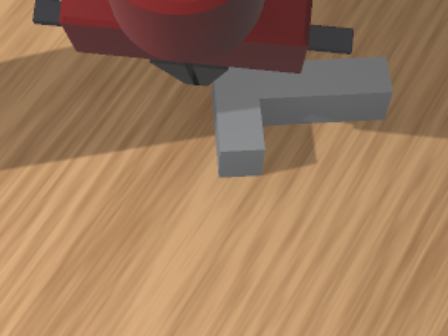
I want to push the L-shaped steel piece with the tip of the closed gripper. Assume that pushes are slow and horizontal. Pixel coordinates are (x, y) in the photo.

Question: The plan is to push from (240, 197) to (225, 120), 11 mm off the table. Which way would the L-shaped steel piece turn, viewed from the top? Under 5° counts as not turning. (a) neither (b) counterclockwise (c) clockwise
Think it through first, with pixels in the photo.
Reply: In the photo, it goes mostly up.
The center of mass is at (285, 103).
The push's line passes left of the center of mass.
Pushing up, left of the center of mass, turns it clockwise.
Answer: c
